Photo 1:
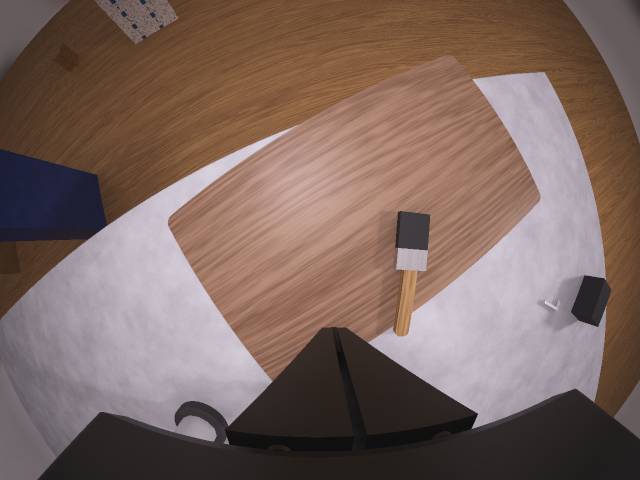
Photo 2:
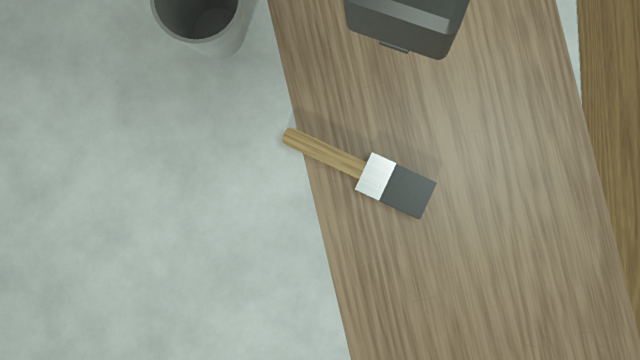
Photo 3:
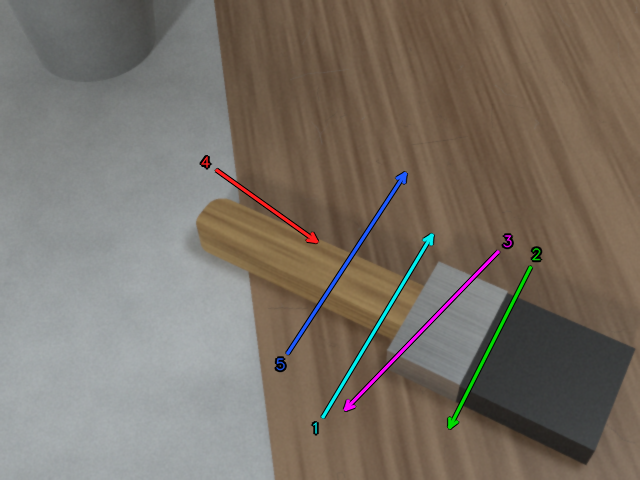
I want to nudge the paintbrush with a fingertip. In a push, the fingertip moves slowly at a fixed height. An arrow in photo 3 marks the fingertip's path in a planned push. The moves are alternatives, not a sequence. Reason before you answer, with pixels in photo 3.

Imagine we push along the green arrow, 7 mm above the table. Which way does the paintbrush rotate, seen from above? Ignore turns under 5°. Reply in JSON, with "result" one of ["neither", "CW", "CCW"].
Center of mass: (423, 319)
Path: (530, 267) to (449, 427)
Looking along the push, its line passes 24 mm left of the center of mass.
Pushing on the left turns it clockwise.
Answer: {"result": "CW"}

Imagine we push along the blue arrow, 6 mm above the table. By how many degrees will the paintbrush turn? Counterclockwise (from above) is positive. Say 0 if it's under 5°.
Center of mass: (423, 319)
Path: (287, 353) to (405, 173)
Looking along the push, its line passes 35 mm left of the center of mass.
Pushing on the left turns it clockwise.
Answer: -47

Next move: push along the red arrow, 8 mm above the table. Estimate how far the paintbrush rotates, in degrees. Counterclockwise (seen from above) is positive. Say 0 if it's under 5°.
Center of mass: (423, 319)
Path: (216, 170) to (316, 241)
Looking along the push, its line passes 1 mm right of the center of mass.
That leaves almost no lever to turn it.
Answer: 0
